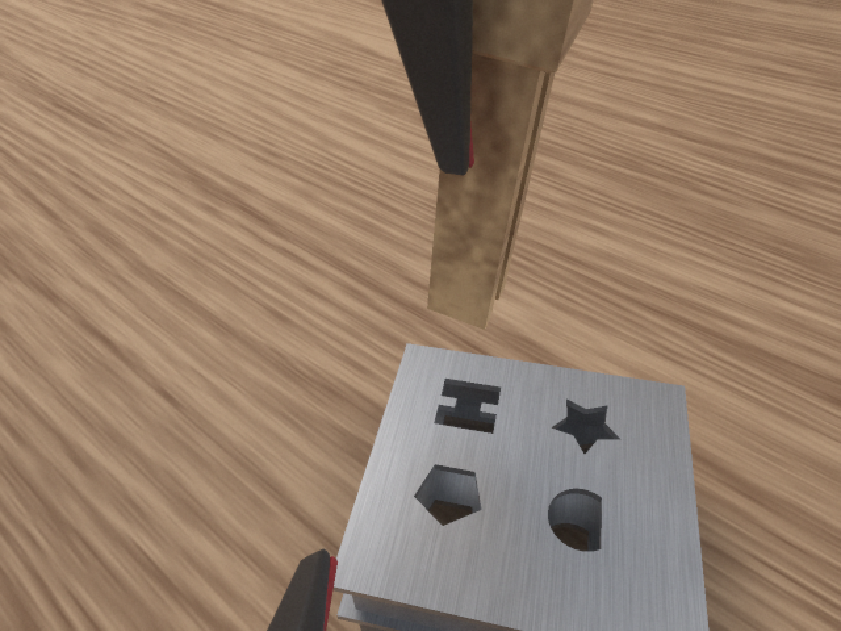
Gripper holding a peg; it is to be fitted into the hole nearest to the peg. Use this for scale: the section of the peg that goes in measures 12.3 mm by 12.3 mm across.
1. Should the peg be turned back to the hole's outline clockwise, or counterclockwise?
counterclockwise

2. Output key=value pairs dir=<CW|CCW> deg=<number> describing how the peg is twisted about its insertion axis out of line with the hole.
dir=CW deg=11

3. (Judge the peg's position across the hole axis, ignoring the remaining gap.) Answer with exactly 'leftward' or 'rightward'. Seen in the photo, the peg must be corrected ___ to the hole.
rightward

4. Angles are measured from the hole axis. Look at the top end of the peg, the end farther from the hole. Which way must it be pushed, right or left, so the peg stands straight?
Left

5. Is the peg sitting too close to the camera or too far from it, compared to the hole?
Too far

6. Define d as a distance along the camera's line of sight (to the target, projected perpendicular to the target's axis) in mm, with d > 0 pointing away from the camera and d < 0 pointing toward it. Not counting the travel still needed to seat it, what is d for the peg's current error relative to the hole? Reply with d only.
1.6

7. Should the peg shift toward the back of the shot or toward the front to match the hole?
Toward the front

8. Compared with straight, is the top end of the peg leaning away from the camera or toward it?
Toward
